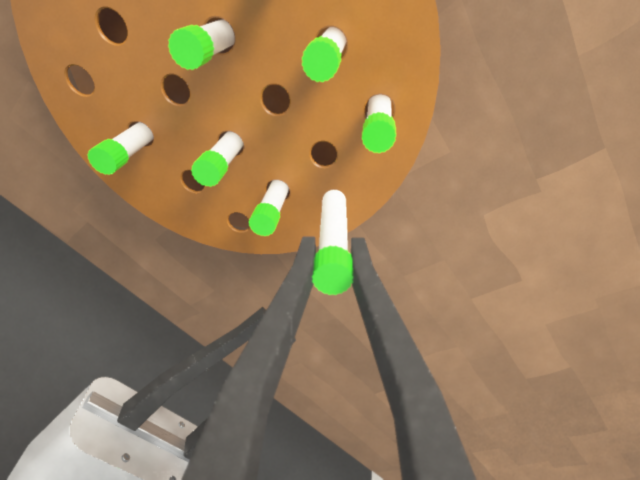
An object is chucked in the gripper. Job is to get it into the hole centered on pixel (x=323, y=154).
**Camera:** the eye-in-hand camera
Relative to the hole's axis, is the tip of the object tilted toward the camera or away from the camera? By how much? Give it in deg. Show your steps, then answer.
Tip at (334, 200)
50 mm back along its center line: (333, 248)
If it were straight, that would be at (322, 256)
The difference has a component of 9.6 px toward the camera
At about 1.74 px/mm, that's 9.6 / 1.74 = 5.5 mm
Its back end leans asin(5.5 / 50) = 6° that way, so its tip points away from the camera
Final answer: Away, 6°
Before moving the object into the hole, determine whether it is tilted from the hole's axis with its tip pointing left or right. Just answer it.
Left
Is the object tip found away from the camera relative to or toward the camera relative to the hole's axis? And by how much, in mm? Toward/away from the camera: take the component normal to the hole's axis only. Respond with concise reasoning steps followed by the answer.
Tip at (334, 200), hole at (323, 154)
Gap along the axis ≈ 34.1 mm
Pushed straight in, it lands at (339, 172)
Its miss has a component of 13.3 px away from the camera
Scale that way ≈ 1.49 px/mm
Offset = 13.3 / 1.49 = 8.9 mm
Final answer: Away, 8.9 mm
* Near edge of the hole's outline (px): (326, 142)
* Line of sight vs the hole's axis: 24°
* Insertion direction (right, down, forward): [0.13, -0.61, 0.78]
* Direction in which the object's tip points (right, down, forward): [0.04, -0.54, 0.84]
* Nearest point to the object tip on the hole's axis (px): (315, 180)
